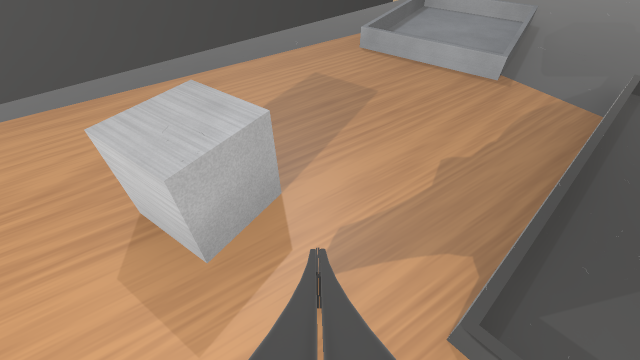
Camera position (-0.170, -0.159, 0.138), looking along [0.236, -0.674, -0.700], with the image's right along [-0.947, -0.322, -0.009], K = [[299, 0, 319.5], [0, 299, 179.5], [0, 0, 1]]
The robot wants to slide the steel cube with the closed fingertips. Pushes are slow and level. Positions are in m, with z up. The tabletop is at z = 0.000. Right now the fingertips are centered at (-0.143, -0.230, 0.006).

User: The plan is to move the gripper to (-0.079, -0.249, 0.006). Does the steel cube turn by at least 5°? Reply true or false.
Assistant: false

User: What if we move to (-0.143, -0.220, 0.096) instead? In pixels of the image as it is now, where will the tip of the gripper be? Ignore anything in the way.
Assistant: (300, 115)

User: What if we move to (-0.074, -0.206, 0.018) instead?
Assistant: (158, 251)

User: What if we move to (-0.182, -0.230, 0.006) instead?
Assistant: (397, 286)
